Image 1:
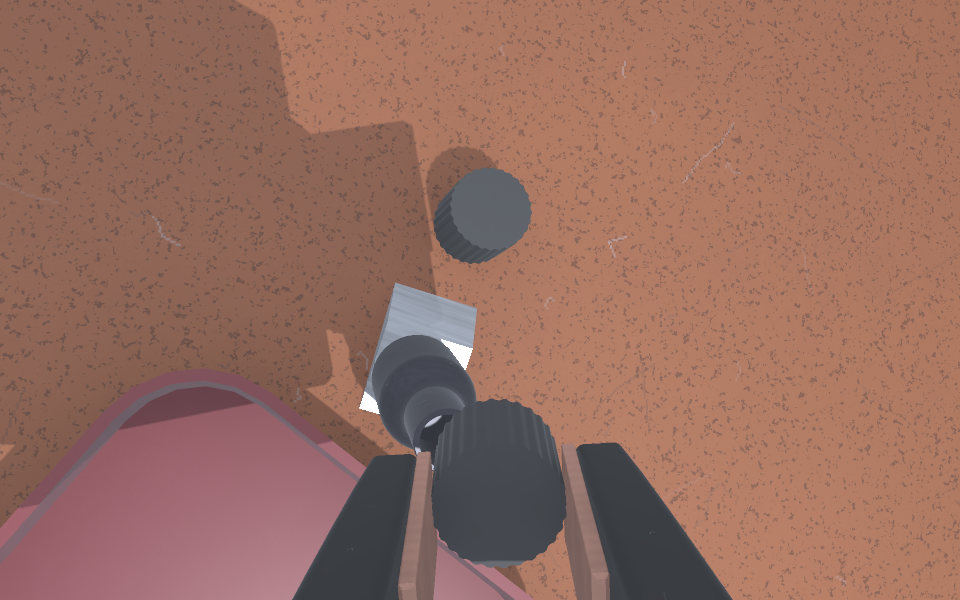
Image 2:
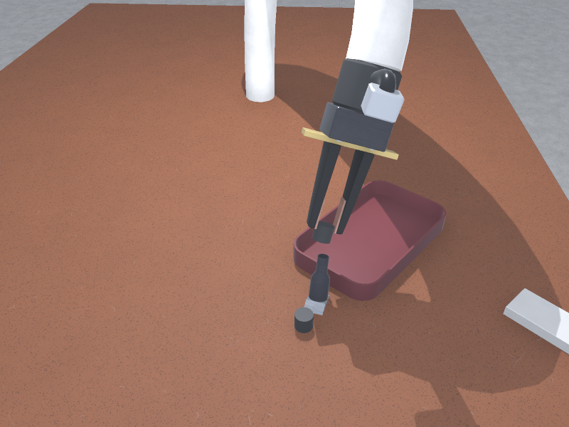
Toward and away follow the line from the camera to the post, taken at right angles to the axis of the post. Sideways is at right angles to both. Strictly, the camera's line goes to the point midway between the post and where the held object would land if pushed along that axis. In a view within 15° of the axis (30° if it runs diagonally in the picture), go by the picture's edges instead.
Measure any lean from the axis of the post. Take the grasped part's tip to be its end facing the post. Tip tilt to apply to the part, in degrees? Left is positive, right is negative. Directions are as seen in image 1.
+11°
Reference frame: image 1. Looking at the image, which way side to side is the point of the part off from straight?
Right
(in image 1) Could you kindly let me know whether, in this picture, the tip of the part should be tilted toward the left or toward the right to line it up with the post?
The tip should be tilted toward the left.
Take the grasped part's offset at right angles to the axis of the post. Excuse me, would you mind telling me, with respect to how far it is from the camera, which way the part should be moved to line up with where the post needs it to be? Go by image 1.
Farther from the camera
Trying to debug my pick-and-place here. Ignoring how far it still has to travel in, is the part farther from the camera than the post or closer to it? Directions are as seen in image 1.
Closer
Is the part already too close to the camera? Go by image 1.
Yes
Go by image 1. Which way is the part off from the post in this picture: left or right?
right
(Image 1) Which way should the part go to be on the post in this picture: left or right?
left
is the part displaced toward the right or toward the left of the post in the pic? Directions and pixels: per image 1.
toward the right
